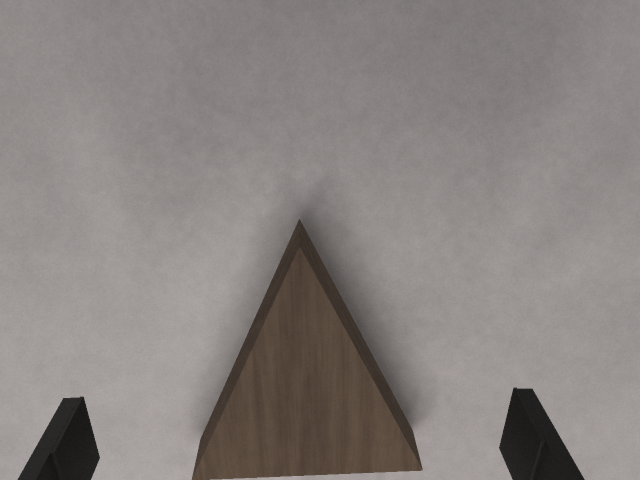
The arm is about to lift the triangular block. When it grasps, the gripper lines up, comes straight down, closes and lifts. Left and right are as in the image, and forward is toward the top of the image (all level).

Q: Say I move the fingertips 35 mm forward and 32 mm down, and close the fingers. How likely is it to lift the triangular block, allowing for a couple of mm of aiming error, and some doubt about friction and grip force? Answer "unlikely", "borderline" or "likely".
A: borderline
